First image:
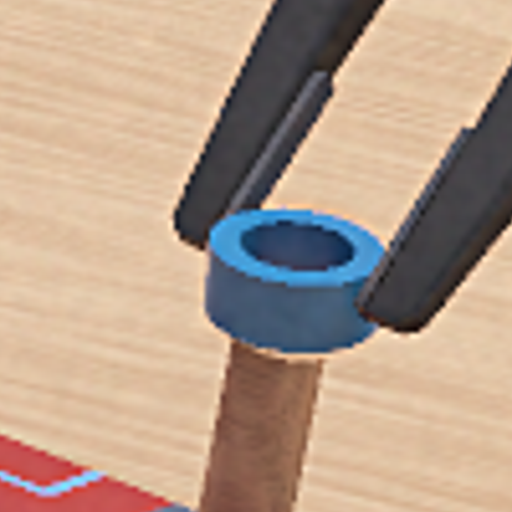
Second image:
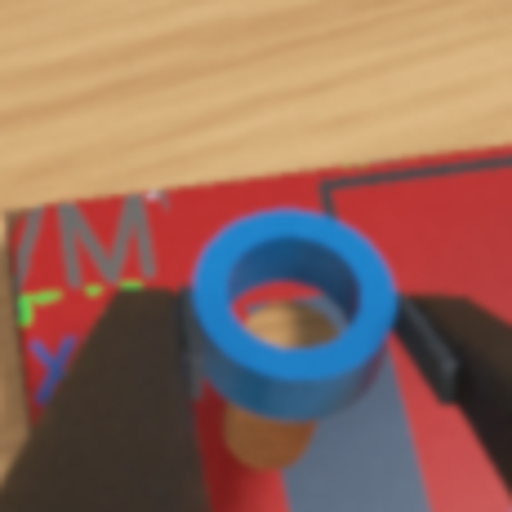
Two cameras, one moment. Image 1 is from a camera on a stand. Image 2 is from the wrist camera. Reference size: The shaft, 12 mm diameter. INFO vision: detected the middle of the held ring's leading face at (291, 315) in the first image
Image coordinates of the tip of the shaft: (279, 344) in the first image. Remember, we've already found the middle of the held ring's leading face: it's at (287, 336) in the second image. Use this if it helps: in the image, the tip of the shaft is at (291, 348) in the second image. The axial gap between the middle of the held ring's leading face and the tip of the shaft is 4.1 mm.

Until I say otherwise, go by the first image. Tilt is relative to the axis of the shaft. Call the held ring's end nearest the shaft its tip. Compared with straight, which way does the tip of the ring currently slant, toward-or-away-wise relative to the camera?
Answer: Away from the camera
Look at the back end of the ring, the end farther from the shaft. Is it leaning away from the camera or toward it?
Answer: Toward it
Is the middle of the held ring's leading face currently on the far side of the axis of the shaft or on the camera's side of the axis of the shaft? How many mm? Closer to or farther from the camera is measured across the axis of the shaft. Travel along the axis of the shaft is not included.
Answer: 0 mm
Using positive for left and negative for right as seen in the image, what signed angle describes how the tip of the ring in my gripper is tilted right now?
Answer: -6°
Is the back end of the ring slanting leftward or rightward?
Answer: It slants leftward.
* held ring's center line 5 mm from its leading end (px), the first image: (294, 279)
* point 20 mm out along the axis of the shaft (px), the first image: (309, 193)
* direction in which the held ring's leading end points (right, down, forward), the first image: [-0.06, 0.95, 0.29]
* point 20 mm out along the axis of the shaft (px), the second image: (310, 283)
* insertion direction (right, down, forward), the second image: [0.02, 0.50, 0.86]
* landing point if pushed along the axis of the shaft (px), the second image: (283, 348)
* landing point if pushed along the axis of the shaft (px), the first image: (284, 346)
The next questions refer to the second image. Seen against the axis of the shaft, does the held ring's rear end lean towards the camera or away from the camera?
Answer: away
